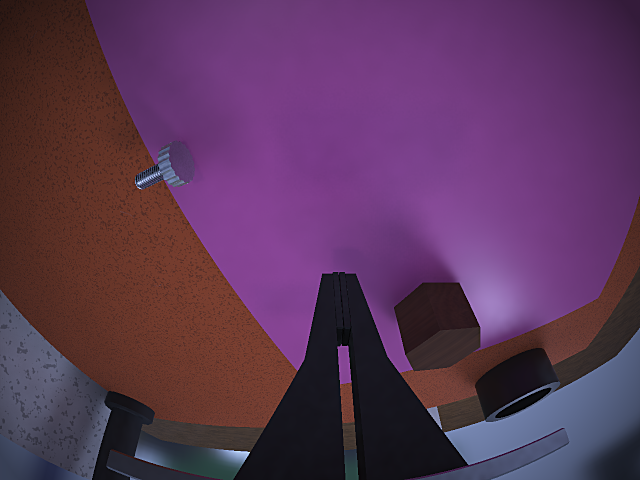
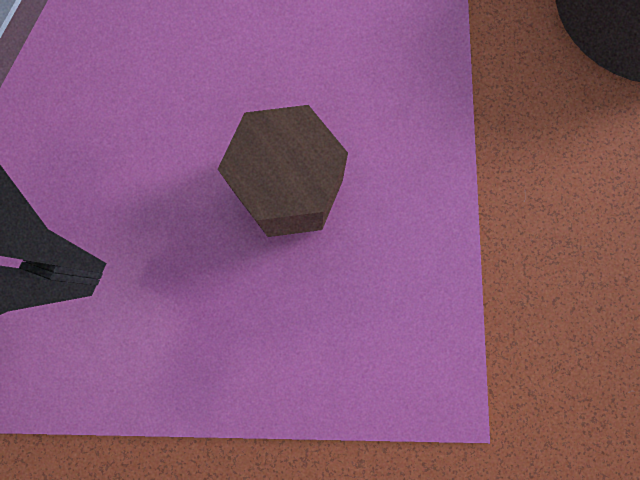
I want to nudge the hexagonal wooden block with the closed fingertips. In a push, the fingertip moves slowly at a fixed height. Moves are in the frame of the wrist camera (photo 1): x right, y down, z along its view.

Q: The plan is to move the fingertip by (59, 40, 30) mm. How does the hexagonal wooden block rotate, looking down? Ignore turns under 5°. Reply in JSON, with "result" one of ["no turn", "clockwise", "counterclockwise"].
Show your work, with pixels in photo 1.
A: The push goes from (337, 281) to (434, 339).
In photo 1, it goes mostly right.
The center of mass is at (437, 327). Projected to the push's height, it's at (443, 344).
The push's line passes through the center of mass.
Pushing right, through the center of mass, slides it with almost no turn.
Answer: {"result": "no turn"}
